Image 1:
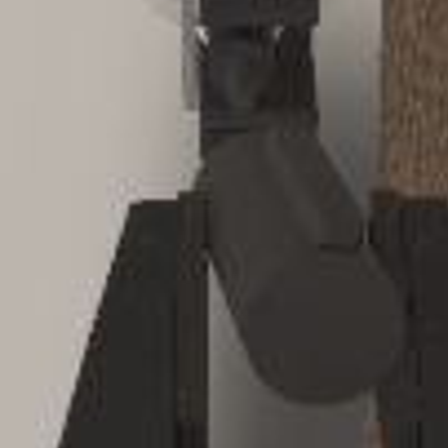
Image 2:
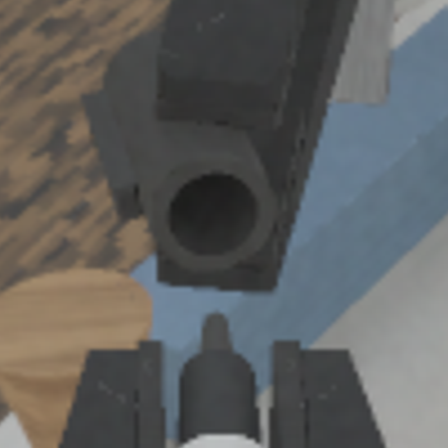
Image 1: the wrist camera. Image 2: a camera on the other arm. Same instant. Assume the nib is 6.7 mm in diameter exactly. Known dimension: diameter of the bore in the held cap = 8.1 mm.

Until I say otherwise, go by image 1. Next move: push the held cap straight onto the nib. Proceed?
No. Swing the held cap's rear end 8° left and 9° away from the camera, pivoting on its leading end. Move the held cap 1.3 mm left. Then slide it straight on.
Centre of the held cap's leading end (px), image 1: (259, 195)
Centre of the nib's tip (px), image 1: (241, 103)
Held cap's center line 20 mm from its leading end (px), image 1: (298, 276)
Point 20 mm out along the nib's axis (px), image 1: (244, 203)
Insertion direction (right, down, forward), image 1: [-0.01, -0.42, 0.91]
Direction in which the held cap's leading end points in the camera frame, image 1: [-0.14, -0.27, 0.95]
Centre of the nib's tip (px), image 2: (215, 322)
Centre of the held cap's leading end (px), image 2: (213, 215)
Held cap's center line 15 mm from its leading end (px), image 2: (185, 148)
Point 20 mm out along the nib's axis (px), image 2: (210, 191)
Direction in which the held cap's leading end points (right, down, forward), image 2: [0.16, 0.44, -0.88]
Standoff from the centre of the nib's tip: 18.2 mm
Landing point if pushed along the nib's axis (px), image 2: (217, 334)
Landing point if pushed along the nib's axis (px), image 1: (255, 105)
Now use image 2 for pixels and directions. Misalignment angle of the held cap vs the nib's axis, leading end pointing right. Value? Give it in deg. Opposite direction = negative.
9
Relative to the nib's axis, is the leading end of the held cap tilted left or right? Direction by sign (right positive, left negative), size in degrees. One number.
9
